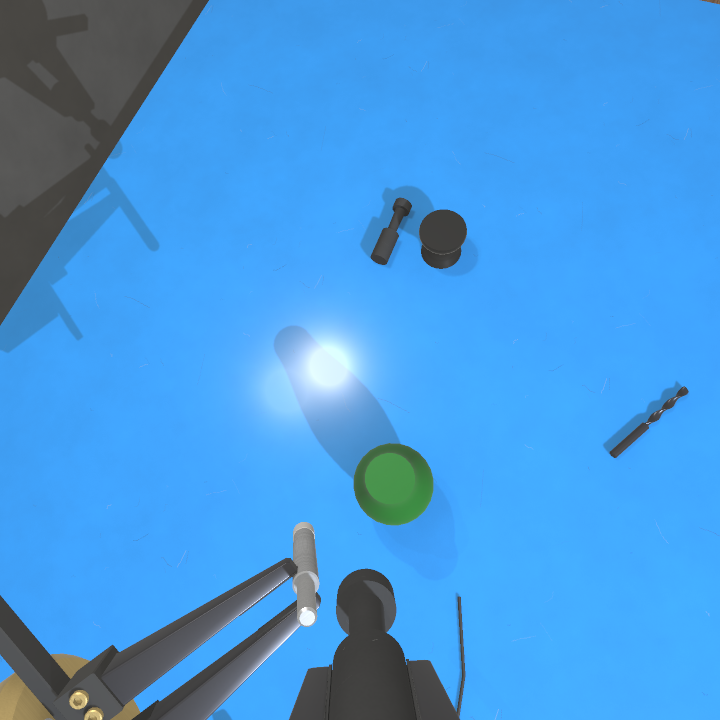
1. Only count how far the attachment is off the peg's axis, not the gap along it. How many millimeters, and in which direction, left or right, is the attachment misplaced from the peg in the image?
19.1 mm, right
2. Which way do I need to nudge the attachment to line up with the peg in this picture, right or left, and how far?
Left, 19.1 mm
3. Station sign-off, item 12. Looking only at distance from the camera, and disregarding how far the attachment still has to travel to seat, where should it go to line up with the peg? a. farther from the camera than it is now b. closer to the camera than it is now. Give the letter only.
a
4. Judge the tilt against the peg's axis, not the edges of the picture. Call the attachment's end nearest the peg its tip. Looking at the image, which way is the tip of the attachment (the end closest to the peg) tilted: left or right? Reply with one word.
right
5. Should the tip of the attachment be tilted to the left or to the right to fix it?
The tip should be tilted to the left.
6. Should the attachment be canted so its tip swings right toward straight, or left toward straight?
Left
